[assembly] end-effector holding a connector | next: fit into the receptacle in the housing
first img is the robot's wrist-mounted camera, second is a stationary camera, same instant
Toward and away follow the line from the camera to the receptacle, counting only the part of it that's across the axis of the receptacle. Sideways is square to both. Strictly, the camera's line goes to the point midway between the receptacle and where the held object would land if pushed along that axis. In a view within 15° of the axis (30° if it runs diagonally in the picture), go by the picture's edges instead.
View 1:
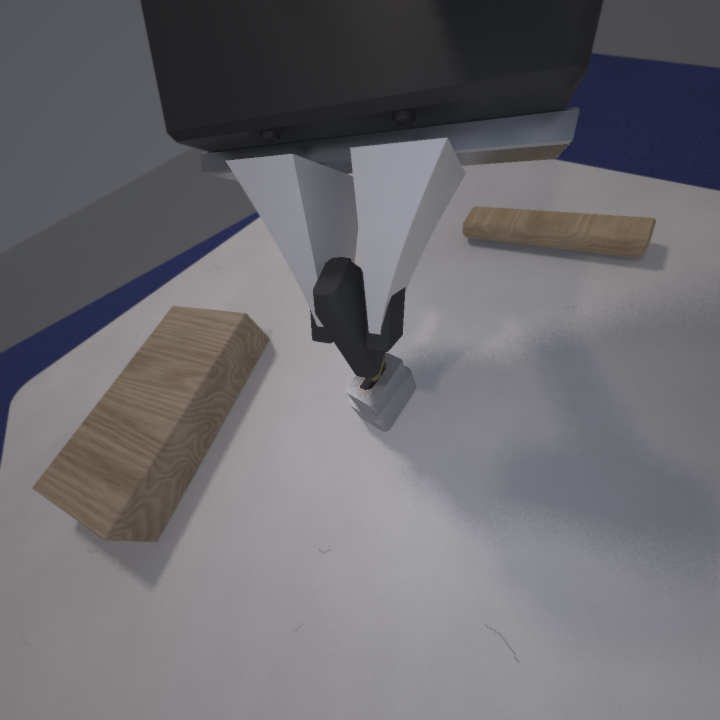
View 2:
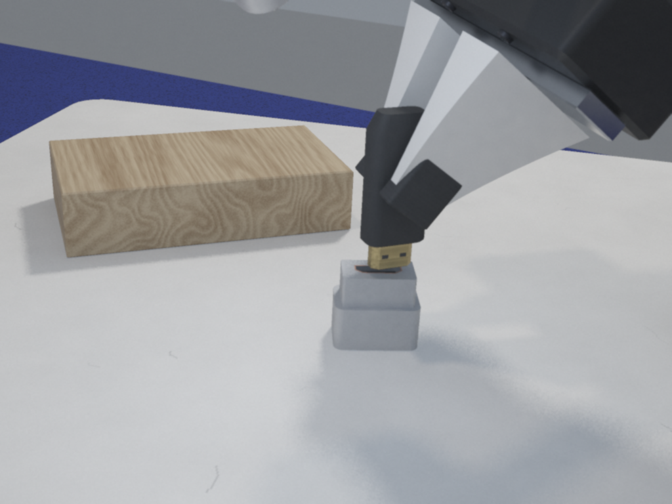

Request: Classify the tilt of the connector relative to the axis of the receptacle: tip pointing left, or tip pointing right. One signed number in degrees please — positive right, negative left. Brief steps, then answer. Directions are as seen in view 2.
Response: Tip at [390, 265]
50 mm back along its center line: [401, 111]
If it were straight, that would be at [402, 112]
The difference has a component of 0.9 px left
At about 3.4 px/mm, that's 0.9 / 3.4 = 0.3 mm
Its tail end leans asin(0.3 / 50) = 0° that way
Final answer: 0
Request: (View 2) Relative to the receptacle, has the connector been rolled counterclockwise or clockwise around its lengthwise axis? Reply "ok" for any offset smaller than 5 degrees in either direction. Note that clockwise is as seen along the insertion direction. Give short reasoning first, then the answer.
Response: Across its tip, its midline runs from [369, 267] to [410, 262]
Matched to the receptacle, that would run from [368, 264] to [412, 265]
So it's rolled about 18° counterclockwise
Final answer: counterclockwise
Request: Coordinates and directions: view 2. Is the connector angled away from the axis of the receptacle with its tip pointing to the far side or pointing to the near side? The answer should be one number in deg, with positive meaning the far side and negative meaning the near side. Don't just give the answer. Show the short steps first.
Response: If it were straight, the connector would be seen about 65° from end-on
It's seen about 65° from end-on
Its tail end leans 65 - 65 = 0°
Final answer: 0
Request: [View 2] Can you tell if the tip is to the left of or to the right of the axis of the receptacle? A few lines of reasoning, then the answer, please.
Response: Tip at [390, 265], receptacle at [378, 269]
Gap along the axis ≈ 1.5 mm
Pushed straight in, it lands at [389, 269]
Its miss has a component of 11.5 px right
Scale that way ≈ 3.15 px/mm
Offset = 11.5 / 3.15 = 3.7 mm
Final answer: right
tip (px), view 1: [377, 366]
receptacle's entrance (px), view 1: [373, 375]
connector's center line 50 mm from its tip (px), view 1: [331, 277]
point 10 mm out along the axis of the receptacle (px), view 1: [367, 363]
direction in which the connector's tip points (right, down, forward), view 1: [0.31, 0.53, 0.79]
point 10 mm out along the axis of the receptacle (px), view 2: [380, 240]
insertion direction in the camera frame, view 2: [-0.05, 0.91, 0.42]
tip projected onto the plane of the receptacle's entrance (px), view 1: [378, 368]
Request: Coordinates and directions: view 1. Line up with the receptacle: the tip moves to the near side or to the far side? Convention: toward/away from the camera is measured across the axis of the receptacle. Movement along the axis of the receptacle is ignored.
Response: near side
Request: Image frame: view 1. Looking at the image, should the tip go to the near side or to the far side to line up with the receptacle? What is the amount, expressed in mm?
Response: near side, 2.0 mm
